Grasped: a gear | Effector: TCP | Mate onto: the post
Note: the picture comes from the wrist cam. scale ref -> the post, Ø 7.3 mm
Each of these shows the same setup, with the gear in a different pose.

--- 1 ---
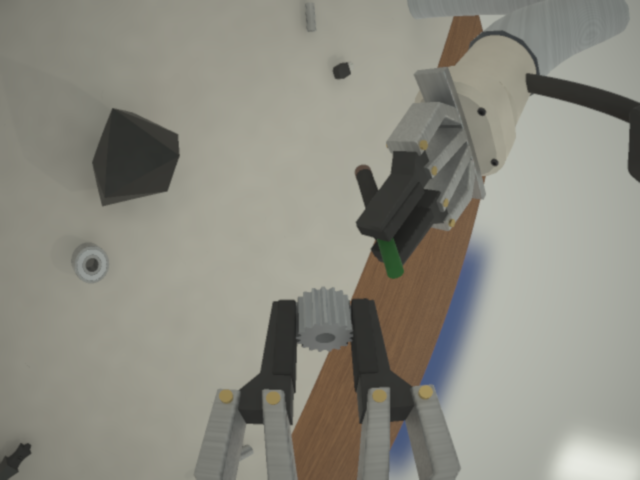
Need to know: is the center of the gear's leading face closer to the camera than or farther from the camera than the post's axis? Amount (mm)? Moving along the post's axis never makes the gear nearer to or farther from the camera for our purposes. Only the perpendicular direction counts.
Farther, 1.2 mm

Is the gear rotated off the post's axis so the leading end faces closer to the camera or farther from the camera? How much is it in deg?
Closer, 3°
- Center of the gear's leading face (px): (322, 303)
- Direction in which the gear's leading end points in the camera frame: [-0.05, -0.68, 0.73]

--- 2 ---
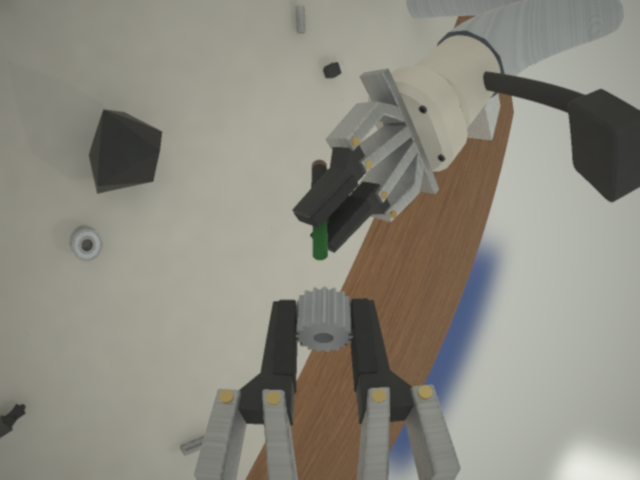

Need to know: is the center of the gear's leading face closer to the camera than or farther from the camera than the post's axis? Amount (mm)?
Closer, 0.5 mm

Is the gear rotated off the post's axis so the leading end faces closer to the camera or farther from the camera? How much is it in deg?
Closer, 2°
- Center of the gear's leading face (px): (324, 303)
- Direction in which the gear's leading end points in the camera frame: [0.02, -0.68, 0.73]

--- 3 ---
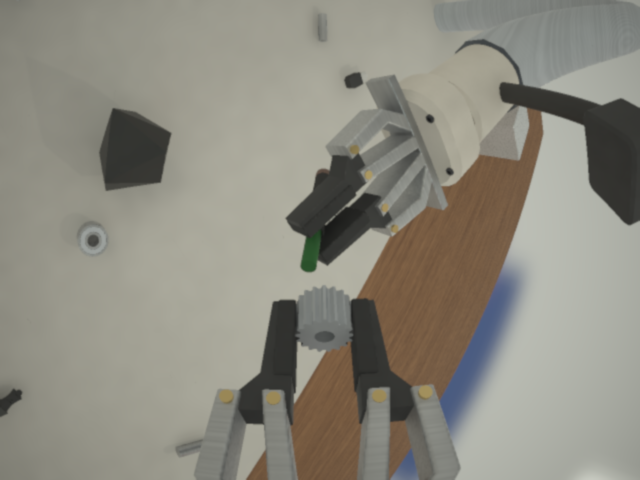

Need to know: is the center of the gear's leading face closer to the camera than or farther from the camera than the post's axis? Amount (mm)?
Farther, 0.9 mm

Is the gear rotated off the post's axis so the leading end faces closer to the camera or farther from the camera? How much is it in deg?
Closer, 1°
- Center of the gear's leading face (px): (323, 303)
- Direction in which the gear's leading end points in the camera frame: [-0.01, -0.64, 0.77]

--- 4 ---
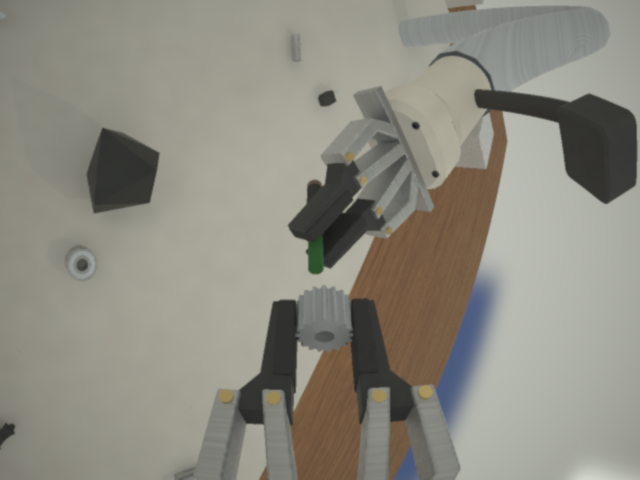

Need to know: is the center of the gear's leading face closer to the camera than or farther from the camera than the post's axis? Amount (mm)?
Closer, 1.4 mm

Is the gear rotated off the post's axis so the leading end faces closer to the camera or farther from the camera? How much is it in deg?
Closer, 5°
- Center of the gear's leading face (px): (323, 303)
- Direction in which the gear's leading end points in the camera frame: [-0.01, -0.64, 0.77]

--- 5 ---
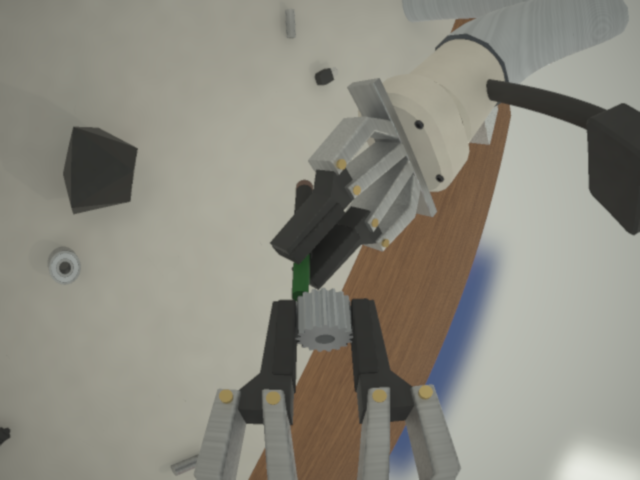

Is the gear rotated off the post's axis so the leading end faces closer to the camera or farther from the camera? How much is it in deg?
Closer, 6°
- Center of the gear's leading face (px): (323, 303)
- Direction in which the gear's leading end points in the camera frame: [-0.04, -0.71, 0.70]

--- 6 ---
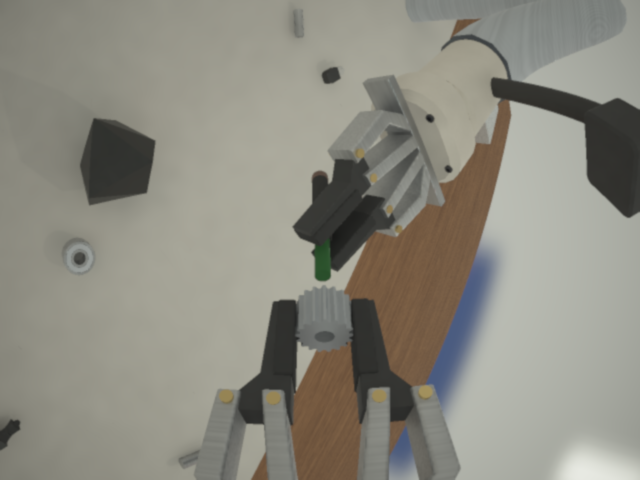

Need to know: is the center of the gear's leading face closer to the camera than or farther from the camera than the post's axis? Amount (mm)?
0.0 mm

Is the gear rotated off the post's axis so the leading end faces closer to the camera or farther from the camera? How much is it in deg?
0°
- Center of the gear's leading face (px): (323, 303)
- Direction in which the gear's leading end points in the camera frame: [-0.01, -0.64, 0.77]

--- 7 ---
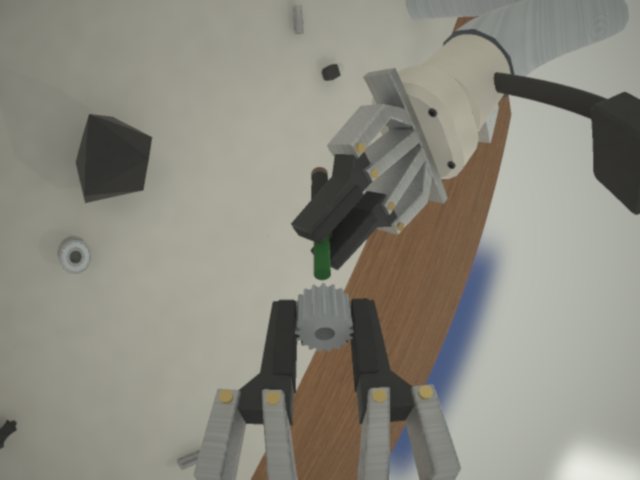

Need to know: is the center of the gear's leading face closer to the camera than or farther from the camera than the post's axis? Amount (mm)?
Farther, 4.4 mm

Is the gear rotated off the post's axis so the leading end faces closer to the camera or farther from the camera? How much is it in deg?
Farther, 6°
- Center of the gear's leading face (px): (323, 303)
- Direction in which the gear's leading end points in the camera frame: [-0.03, -0.56, 0.83]

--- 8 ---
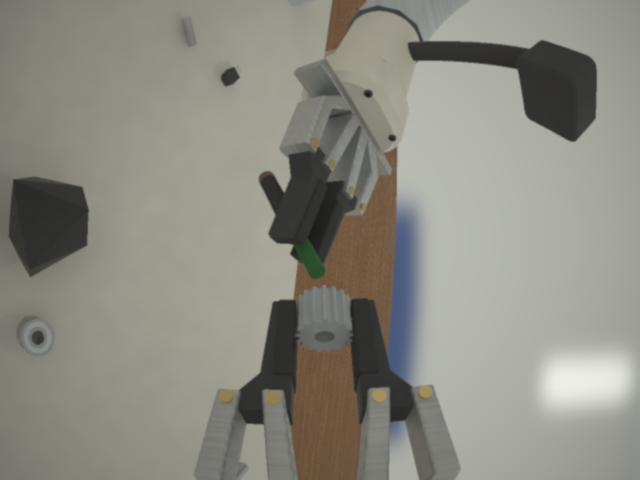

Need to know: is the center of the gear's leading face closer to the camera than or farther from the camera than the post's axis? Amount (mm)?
Farther, 2.1 mm

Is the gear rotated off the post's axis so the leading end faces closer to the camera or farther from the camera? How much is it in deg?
Farther, 7°
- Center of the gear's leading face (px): (323, 303)
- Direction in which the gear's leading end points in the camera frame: [-0.01, -0.64, 0.77]
